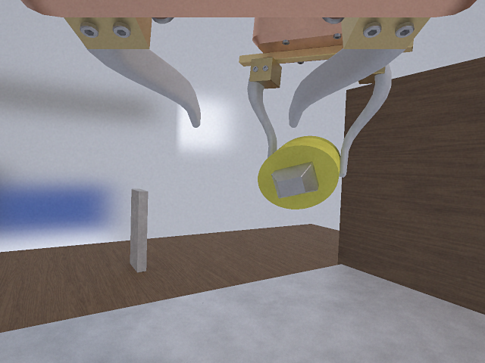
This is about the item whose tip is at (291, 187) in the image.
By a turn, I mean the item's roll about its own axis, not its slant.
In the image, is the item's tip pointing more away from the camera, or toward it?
Toward
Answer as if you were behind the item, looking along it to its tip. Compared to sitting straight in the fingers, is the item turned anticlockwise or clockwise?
Clockwise
